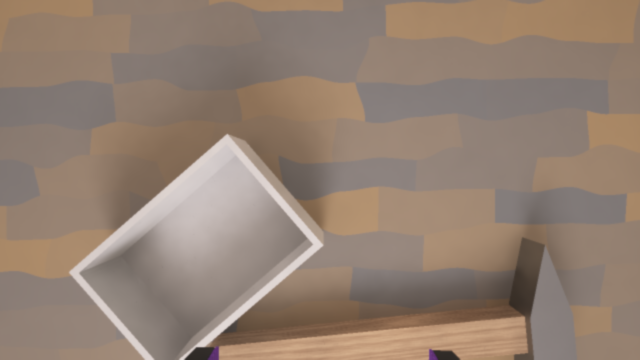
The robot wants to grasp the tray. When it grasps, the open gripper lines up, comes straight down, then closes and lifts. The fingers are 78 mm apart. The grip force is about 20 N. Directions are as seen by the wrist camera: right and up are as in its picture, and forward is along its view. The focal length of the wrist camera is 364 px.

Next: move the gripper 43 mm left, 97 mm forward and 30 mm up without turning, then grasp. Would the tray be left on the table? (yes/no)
yes

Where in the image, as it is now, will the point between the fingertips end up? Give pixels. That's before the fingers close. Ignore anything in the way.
(254, 234)

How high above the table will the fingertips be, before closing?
20 mm
